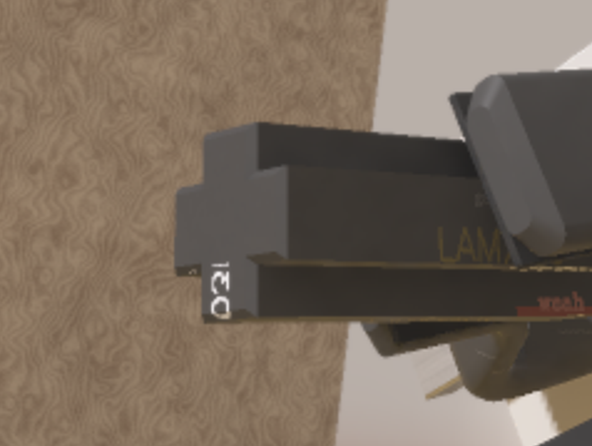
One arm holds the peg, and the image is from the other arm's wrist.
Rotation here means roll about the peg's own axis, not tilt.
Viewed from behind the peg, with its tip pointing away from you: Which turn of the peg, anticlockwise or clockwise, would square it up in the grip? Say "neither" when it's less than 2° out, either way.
Clockwise
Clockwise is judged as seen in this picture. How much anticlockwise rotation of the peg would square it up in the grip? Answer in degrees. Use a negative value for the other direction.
18.6
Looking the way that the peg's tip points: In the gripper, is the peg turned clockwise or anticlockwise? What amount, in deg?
18.6° anticlockwise
